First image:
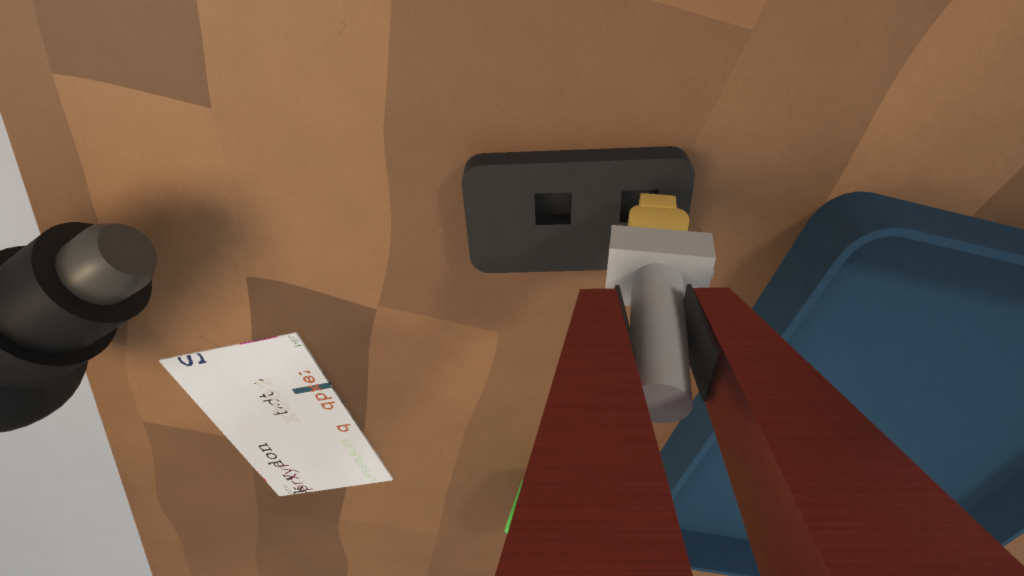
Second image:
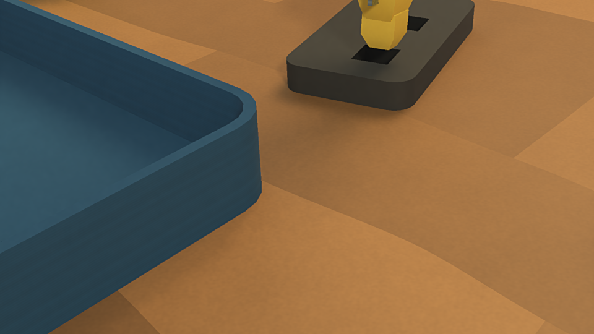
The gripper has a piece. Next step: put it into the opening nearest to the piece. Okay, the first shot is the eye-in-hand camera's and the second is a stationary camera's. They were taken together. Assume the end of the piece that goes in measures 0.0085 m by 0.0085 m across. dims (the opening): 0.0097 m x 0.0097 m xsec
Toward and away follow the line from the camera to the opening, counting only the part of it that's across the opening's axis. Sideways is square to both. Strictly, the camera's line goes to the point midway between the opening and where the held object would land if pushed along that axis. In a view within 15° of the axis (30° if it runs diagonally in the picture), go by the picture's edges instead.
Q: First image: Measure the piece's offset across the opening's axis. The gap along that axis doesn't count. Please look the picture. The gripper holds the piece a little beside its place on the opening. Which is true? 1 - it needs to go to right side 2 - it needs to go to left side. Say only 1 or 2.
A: 2
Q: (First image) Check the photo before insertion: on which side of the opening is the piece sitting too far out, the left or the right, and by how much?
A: The right, 4.2 mm
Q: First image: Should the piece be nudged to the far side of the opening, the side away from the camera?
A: Yes
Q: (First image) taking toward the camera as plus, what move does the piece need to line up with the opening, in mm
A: -1.7 mm
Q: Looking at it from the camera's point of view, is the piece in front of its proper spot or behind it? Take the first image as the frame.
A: front
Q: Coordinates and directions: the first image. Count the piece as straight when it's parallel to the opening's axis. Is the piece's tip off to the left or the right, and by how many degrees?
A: The right, 9°
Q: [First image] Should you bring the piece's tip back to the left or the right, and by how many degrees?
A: The left, 9°
